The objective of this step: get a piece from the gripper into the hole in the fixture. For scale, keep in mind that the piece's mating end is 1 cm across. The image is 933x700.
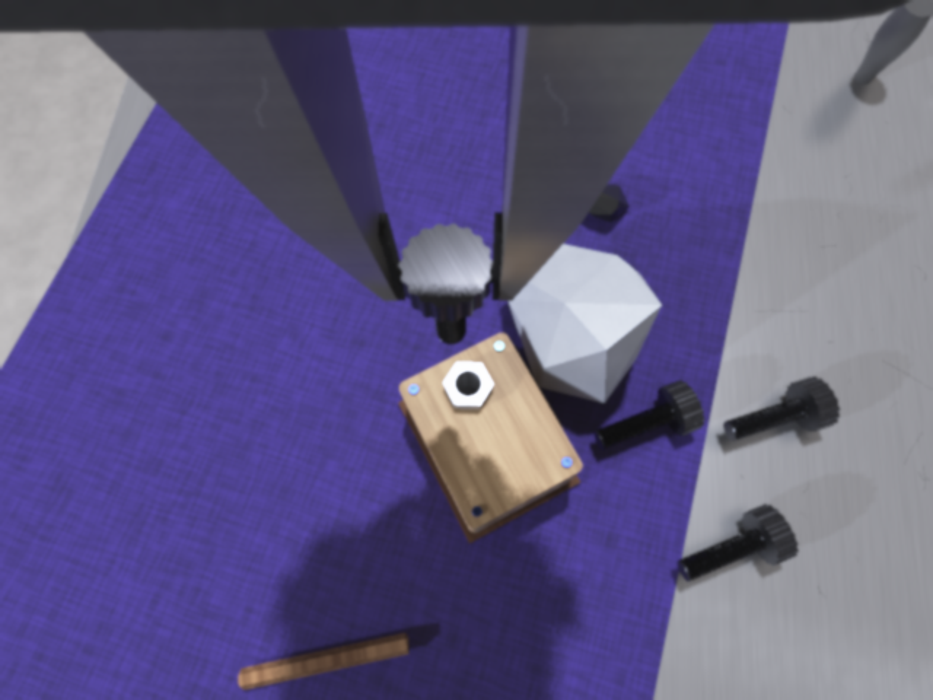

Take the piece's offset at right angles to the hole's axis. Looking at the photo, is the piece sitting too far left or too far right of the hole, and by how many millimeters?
Too far left, 4.6 mm
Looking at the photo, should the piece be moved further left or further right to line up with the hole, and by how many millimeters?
Further right, 4.6 mm
